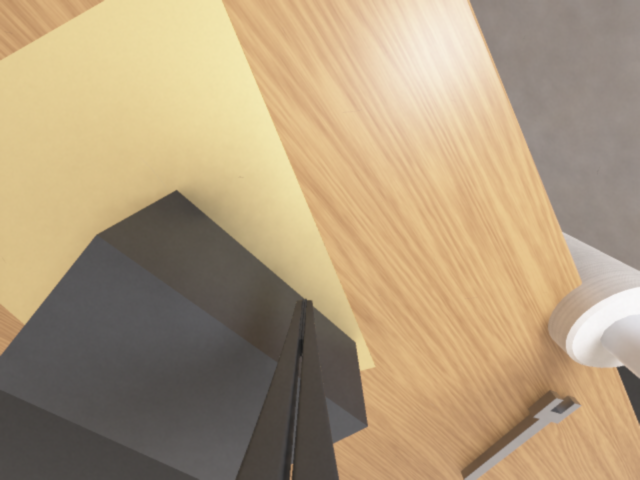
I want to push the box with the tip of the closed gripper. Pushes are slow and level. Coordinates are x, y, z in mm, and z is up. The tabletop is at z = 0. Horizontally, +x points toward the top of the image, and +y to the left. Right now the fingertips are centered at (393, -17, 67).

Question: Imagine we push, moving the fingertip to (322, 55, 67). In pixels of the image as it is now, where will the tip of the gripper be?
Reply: (200, 389)

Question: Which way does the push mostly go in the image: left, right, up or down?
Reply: left

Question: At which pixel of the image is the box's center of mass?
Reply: (206, 357)

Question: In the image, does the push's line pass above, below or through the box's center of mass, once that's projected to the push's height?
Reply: Through it

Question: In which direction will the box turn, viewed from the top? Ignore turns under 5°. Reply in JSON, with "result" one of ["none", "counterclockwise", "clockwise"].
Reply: {"result": "none"}

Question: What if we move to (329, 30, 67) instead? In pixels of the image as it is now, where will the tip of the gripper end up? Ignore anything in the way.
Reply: (236, 381)

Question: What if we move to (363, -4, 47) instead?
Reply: (287, 321)

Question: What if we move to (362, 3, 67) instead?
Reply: (273, 347)

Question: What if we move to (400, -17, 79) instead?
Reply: (303, 311)
